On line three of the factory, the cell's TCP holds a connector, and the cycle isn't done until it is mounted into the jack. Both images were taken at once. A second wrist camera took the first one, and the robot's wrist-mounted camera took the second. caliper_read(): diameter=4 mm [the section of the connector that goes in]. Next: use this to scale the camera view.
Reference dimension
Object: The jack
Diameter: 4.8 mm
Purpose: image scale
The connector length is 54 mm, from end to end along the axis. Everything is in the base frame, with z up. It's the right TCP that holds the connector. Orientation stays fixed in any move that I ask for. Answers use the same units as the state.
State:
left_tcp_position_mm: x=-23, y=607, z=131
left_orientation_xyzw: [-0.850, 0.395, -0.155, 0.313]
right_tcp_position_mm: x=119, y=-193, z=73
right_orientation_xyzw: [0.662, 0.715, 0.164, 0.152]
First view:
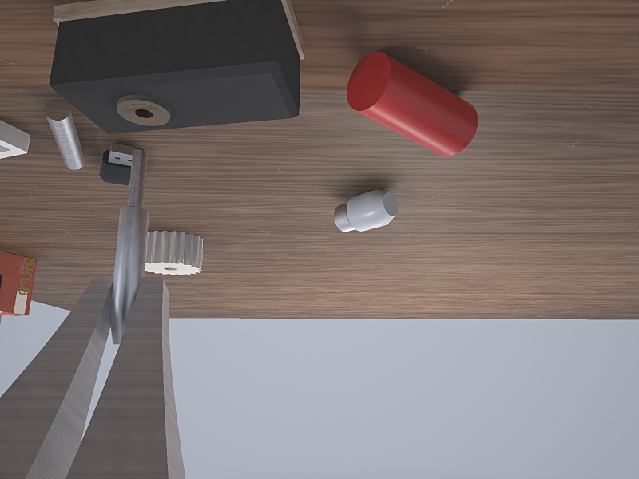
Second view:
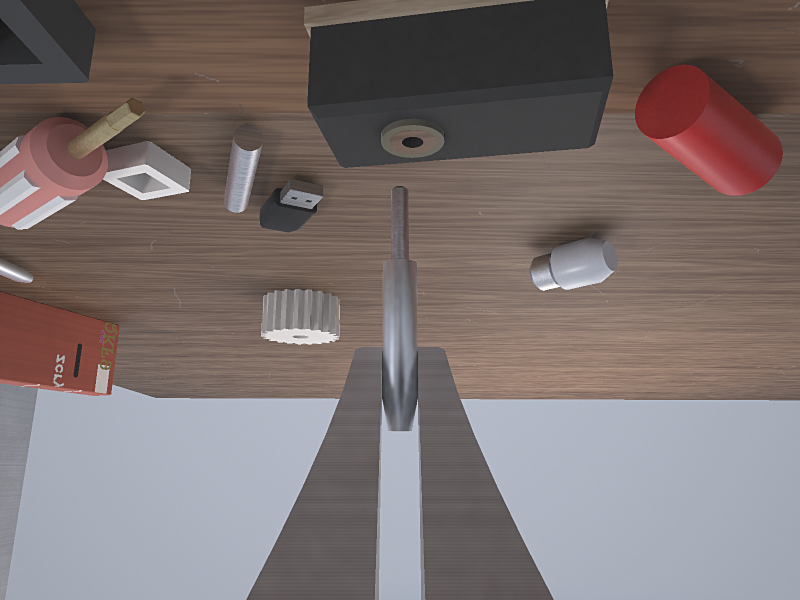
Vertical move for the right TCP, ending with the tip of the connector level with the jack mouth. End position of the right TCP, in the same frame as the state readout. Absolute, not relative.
x=119, y=-193, z=65
